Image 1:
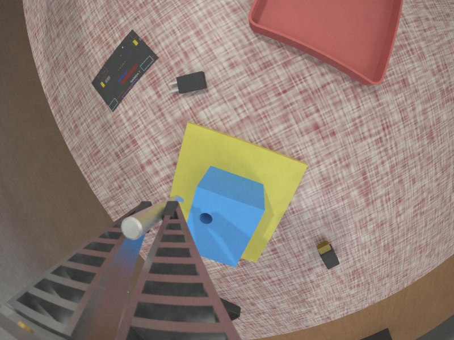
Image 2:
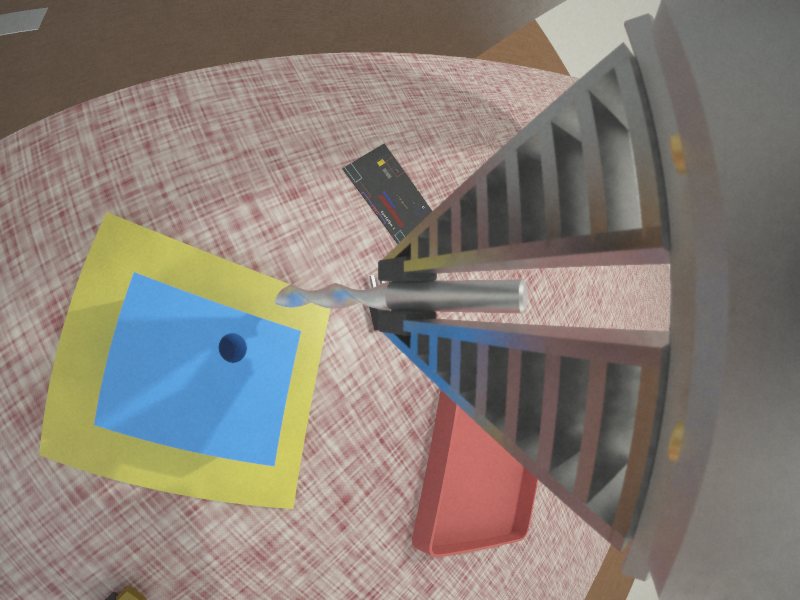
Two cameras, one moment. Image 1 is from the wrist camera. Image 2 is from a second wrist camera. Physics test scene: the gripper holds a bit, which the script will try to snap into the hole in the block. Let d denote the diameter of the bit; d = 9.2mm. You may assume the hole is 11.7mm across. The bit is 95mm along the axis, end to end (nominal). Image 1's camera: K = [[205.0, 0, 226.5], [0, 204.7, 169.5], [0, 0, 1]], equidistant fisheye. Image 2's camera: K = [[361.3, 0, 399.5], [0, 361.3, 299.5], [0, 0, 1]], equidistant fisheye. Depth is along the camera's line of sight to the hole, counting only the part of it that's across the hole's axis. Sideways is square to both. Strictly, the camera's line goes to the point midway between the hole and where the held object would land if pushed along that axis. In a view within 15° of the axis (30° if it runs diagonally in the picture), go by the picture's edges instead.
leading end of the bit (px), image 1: (179, 199)
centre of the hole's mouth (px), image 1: (205, 218)
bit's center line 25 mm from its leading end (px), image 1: (172, 203)
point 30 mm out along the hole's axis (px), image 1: (196, 240)
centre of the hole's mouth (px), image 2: (232, 347)
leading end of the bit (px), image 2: (281, 295)
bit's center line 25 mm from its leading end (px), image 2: (326, 295)
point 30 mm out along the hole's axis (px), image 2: (251, 343)
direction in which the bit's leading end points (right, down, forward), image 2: [-0.86, -0.01, 0.51]
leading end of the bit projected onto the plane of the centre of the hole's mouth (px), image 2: (277, 297)
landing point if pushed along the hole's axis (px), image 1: (181, 196)
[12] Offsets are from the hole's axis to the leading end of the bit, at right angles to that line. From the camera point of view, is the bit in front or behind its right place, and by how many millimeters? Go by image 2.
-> Behind, 26 mm
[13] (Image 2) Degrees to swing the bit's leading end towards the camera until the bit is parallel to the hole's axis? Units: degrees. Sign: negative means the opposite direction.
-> -17
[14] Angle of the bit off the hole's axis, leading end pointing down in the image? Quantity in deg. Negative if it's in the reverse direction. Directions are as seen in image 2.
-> -16
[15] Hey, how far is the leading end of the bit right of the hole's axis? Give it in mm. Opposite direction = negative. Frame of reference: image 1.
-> -27
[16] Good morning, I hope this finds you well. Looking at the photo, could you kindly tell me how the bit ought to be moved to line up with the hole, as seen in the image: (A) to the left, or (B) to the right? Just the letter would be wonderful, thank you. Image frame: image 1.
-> B
